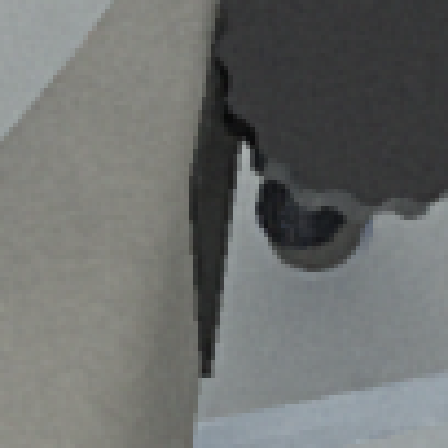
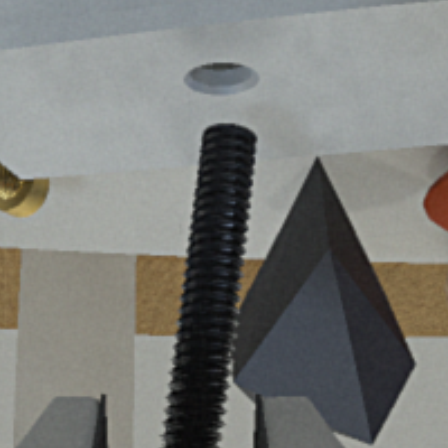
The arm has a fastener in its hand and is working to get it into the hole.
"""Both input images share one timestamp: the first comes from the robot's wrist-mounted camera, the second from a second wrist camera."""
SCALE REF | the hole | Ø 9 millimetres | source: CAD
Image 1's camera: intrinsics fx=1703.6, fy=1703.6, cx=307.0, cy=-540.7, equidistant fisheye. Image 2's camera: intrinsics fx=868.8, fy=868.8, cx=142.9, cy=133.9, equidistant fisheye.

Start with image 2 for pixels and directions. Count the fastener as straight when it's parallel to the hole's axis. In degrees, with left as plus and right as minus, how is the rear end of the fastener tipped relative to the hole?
+7°
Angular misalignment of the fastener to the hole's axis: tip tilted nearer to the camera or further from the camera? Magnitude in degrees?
Further, 5 degrees
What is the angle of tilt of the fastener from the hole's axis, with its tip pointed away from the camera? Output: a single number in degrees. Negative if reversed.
5
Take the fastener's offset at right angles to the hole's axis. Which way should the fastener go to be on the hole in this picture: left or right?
left
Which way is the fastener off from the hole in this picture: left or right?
right
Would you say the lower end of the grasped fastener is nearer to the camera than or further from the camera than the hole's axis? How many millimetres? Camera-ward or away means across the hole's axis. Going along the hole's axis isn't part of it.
Nearer, 1 mm
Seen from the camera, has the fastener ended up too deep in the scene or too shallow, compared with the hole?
Too shallow
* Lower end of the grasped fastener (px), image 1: (299, 208)
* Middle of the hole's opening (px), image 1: (314, 223)
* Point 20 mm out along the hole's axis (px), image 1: (306, 162)
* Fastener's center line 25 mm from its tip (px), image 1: (330, 149)
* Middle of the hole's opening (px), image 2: (221, 79)
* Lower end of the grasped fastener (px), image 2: (230, 134)
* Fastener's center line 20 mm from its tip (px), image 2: (213, 272)
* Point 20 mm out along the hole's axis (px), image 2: (224, 213)
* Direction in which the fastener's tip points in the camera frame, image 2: [0.15, -0.89, 0.44]
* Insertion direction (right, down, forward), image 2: [0.01, -0.93, 0.37]
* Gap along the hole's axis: 9 mm
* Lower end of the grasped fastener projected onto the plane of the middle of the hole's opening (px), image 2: (228, 76)
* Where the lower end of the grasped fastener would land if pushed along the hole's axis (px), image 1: (303, 232)
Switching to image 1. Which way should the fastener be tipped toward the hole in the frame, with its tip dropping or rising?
dropping
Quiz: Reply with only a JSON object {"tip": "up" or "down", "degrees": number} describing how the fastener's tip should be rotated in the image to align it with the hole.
{"tip": "down", "degrees": 5}
